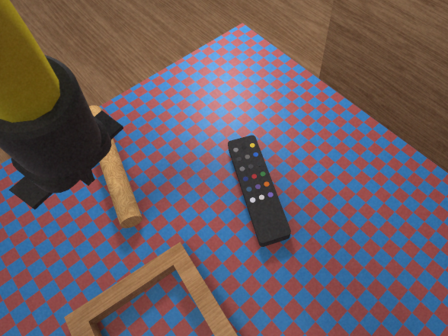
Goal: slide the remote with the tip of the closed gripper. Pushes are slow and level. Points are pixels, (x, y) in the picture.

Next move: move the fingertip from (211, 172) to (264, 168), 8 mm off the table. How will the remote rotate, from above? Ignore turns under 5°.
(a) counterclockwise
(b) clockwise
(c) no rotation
b
